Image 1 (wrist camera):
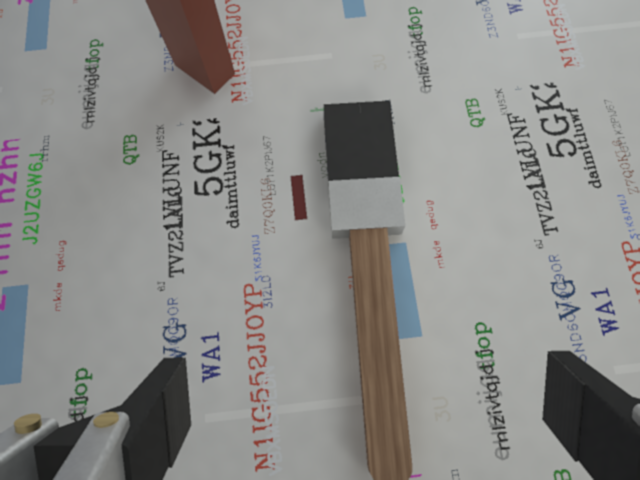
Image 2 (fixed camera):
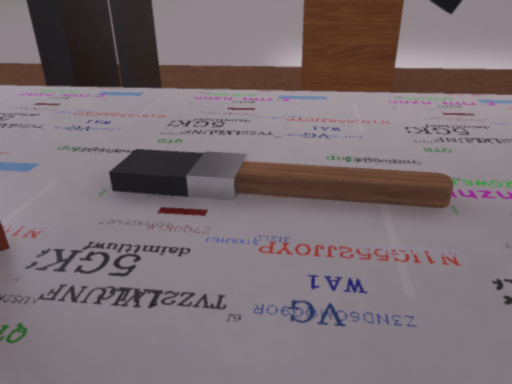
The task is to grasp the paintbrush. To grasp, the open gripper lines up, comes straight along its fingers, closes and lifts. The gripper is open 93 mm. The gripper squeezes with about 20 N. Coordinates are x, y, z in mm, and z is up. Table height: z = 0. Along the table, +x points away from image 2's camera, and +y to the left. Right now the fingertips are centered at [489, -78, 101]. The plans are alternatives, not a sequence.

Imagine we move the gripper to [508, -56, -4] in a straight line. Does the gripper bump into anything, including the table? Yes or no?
Yes

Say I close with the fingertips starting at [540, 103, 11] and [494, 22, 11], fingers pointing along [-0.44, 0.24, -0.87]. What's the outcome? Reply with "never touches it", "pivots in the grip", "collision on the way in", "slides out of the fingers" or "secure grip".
collision on the way in

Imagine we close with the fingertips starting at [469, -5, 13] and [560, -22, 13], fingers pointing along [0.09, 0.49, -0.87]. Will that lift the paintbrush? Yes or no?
Yes

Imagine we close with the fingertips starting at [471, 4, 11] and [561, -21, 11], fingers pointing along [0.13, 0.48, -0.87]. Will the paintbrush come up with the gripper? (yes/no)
yes

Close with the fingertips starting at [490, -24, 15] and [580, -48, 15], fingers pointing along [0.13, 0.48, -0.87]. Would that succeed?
No

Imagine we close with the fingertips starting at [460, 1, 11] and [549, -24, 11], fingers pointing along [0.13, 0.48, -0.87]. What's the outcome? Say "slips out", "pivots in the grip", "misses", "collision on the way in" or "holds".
holds

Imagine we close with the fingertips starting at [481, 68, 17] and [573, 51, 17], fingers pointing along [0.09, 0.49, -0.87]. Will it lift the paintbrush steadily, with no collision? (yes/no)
no

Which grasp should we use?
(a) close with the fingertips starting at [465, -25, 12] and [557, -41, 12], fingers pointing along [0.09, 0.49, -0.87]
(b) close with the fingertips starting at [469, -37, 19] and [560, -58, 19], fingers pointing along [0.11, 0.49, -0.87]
(a)

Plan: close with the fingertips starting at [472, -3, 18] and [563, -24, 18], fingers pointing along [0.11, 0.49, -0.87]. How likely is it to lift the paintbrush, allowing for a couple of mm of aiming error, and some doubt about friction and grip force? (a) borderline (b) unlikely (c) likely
a

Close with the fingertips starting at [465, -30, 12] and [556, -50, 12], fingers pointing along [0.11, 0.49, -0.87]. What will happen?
It's held firmly, and lifts cleanly.

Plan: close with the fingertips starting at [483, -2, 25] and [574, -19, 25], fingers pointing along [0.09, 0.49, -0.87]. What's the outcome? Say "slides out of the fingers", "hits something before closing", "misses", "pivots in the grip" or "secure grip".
misses

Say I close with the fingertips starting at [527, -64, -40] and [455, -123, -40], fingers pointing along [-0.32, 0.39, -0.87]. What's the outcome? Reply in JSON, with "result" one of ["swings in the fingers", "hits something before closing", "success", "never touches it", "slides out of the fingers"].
{"result": "hits something before closing"}
